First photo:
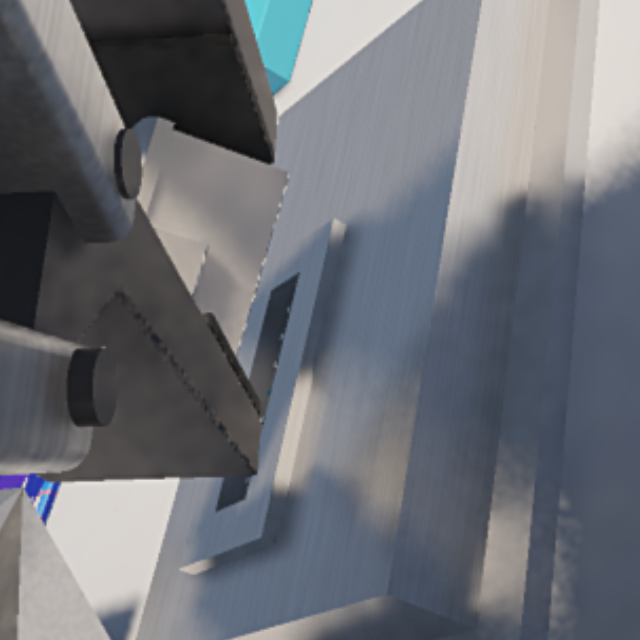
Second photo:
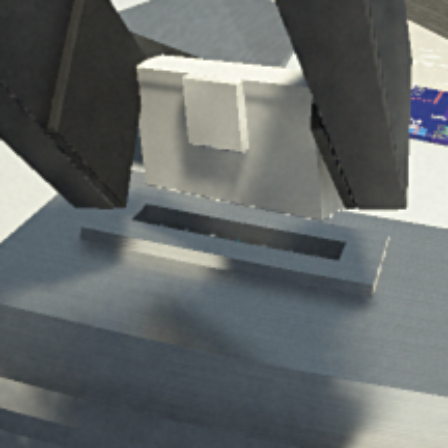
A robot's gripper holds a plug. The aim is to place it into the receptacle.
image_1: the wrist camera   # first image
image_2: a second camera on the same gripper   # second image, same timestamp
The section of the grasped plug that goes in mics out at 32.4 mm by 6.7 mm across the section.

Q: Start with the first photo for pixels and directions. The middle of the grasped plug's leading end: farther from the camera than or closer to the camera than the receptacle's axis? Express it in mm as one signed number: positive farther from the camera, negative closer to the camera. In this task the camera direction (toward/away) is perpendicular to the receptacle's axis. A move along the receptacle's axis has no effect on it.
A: -9.5
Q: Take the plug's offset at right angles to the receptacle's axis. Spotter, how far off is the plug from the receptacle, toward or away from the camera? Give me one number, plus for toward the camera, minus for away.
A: +9.5 mm
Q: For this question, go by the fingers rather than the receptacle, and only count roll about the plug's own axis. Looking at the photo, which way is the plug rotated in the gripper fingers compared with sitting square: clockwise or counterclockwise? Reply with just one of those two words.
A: clockwise
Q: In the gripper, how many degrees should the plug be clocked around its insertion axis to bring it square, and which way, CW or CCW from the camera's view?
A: 26° CCW
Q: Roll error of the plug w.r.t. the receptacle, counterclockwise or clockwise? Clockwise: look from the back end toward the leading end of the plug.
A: Clockwise
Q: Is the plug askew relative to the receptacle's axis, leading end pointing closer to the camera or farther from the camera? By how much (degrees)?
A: 6 degrees farther
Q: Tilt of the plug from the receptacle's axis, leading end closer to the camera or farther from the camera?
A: Farther
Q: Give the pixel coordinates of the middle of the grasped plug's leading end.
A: (241, 299)
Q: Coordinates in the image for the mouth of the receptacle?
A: (259, 386)
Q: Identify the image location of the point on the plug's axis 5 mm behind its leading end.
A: (204, 289)
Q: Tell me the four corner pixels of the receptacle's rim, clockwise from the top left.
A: (271, 290), (300, 271), (245, 499), (214, 512)
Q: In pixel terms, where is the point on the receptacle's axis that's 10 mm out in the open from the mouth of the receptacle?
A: (193, 356)
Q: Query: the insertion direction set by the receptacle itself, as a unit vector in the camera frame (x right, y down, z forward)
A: [0.76, 0.45, 0.46]
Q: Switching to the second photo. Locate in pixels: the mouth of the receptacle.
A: (238, 231)
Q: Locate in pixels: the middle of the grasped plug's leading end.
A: (243, 195)
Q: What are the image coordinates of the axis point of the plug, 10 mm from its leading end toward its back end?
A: (236, 127)
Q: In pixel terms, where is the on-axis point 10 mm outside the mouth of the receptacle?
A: (244, 172)
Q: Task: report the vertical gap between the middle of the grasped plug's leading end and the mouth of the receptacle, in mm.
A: 11.3
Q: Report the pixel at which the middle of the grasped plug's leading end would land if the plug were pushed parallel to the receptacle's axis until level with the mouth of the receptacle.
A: (236, 267)
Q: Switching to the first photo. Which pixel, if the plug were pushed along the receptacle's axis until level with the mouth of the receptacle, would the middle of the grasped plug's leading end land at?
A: (317, 337)
